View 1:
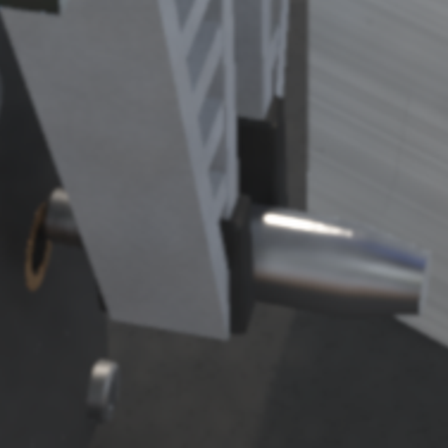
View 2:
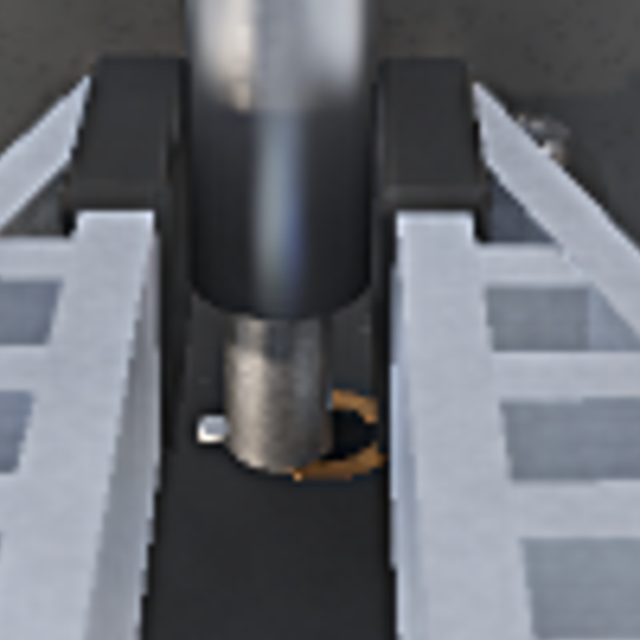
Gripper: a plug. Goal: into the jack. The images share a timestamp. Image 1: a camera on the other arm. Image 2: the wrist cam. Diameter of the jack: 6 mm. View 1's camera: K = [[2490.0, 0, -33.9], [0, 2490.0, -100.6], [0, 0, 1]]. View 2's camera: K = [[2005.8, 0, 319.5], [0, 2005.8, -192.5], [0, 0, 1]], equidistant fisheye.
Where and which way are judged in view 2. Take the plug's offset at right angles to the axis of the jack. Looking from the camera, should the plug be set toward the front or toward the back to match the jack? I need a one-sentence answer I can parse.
It should be set toward the back.

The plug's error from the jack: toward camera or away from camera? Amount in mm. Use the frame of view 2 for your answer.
Toward camera, 2 mm.

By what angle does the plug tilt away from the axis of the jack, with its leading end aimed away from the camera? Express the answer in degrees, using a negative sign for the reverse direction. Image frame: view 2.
0.0

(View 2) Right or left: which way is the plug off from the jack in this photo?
It's off to the left.

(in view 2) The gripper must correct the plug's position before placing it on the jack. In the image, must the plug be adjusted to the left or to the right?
To the right

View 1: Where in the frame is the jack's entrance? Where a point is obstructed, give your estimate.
[39, 246]

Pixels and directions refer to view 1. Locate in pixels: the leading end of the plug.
[46, 214]

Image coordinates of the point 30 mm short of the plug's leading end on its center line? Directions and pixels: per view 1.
[343, 268]

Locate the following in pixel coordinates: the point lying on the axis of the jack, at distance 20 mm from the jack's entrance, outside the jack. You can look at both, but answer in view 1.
[235, 282]

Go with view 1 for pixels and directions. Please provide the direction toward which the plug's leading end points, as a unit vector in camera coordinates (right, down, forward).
[-0.94, -0.14, 0.30]

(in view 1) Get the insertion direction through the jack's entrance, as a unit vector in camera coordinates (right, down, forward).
[-0.94, -0.14, 0.30]

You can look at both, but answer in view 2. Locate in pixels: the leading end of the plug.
[279, 453]

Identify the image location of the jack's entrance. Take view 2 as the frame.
[321, 433]

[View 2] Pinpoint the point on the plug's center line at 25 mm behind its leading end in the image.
[282, 23]

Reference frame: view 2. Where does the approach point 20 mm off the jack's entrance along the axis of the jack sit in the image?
[326, 101]

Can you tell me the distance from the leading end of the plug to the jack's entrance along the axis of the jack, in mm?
0 mm

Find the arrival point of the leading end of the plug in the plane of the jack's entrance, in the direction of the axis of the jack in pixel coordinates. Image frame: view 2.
[278, 456]

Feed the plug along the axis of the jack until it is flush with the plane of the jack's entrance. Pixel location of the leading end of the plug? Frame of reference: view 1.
[45, 213]

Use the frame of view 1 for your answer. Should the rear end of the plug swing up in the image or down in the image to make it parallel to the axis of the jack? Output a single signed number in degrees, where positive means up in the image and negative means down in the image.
+0.1
